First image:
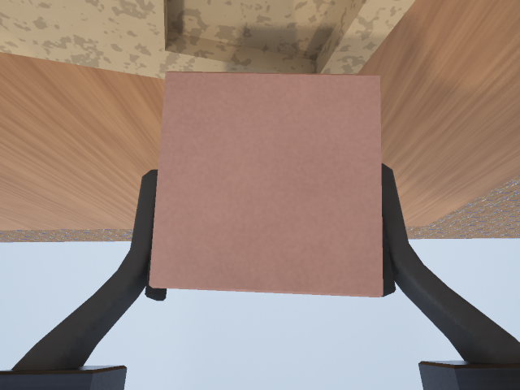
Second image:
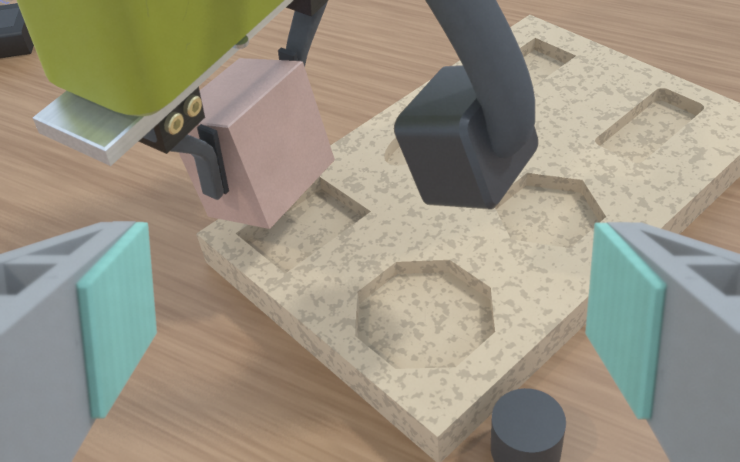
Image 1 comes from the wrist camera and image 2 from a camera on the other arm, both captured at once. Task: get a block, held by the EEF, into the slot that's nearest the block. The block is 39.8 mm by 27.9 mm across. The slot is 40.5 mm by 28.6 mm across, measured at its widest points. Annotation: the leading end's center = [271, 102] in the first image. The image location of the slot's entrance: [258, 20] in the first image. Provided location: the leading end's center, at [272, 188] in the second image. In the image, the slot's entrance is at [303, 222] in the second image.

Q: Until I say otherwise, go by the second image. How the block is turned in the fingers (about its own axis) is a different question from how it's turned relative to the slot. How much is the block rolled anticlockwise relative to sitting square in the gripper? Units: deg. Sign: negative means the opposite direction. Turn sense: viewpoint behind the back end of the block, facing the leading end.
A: 1

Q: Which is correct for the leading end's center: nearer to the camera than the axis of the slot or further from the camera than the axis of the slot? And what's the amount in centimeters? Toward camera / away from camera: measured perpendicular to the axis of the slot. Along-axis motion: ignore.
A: further, 0.38 cm

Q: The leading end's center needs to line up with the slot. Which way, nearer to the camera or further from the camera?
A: nearer

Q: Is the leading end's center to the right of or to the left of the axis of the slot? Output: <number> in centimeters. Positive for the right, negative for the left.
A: -0.80

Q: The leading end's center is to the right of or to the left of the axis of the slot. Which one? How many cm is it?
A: left, 0.80 cm

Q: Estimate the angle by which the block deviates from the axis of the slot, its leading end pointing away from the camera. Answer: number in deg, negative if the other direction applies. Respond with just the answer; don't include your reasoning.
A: -10

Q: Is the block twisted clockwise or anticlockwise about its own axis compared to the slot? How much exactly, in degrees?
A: anticlockwise, 16°

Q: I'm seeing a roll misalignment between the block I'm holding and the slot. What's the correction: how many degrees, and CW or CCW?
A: 16° CW

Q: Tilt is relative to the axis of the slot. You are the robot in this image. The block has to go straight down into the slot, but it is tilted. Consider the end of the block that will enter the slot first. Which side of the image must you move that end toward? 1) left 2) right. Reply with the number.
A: 1

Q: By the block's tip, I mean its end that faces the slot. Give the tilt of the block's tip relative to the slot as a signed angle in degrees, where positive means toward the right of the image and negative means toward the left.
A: +7°
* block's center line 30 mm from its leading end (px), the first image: [267, 234]
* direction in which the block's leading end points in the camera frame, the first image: [0.04, -0.99, 0.13]
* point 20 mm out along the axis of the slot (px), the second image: [295, 181]
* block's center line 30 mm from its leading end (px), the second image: [244, 115]
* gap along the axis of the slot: 1.54 cm
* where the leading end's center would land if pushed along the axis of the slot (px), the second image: [280, 220]
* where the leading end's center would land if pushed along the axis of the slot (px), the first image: [270, 49]
